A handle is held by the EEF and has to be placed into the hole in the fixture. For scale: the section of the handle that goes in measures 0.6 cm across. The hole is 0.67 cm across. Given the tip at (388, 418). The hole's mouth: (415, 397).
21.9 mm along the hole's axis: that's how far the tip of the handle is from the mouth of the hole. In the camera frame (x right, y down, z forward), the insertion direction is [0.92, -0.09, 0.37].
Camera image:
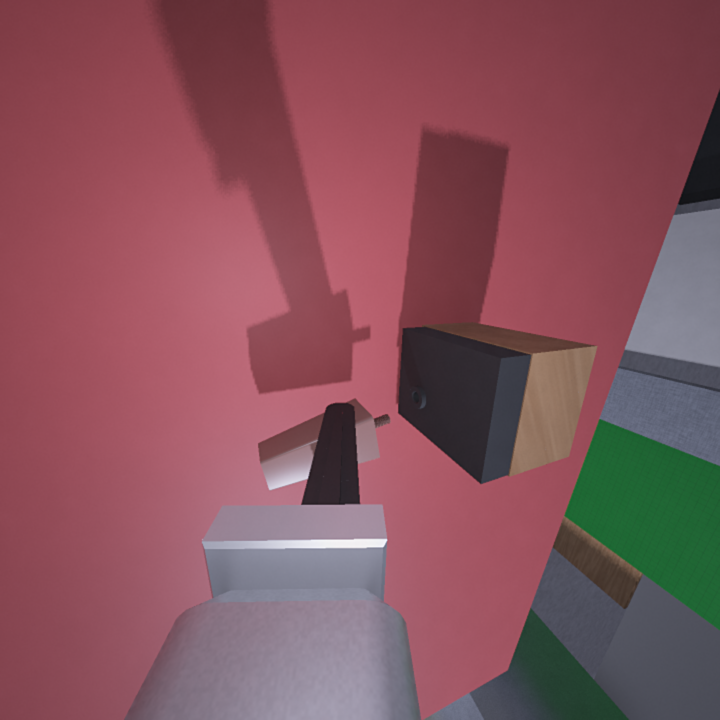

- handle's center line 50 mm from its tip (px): (306, 449)
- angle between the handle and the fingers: 69°
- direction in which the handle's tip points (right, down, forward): [0.91, -0.27, 0.32]
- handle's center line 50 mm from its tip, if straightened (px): (304, 434)
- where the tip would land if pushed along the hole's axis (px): (419, 412)

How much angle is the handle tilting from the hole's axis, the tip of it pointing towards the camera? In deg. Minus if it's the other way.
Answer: 5

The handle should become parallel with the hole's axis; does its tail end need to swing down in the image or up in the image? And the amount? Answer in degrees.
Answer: up, 9°

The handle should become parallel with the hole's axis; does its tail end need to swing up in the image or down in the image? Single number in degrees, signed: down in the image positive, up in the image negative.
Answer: -9

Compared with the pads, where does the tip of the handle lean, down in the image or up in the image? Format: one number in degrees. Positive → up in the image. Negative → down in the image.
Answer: 11
